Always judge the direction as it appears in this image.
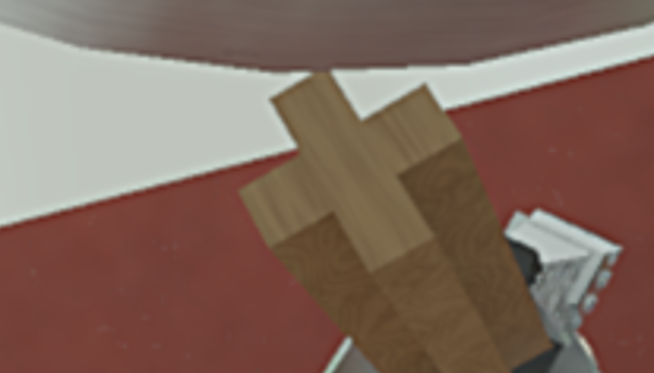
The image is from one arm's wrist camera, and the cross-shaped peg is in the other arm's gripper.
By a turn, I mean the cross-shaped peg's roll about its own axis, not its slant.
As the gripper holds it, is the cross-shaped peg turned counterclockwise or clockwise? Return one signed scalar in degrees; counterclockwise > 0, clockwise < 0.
-31

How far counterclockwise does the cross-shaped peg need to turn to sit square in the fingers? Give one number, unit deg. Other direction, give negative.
+31
